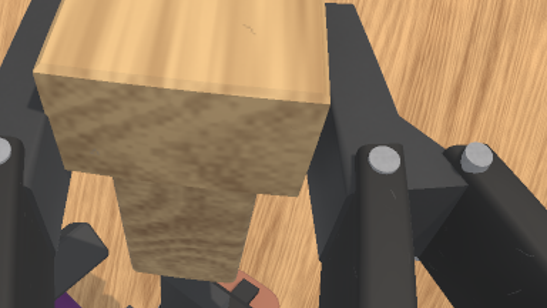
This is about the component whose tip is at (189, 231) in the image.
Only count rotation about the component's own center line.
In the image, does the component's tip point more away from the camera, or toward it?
Away

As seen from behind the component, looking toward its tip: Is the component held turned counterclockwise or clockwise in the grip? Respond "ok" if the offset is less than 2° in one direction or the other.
Clockwise
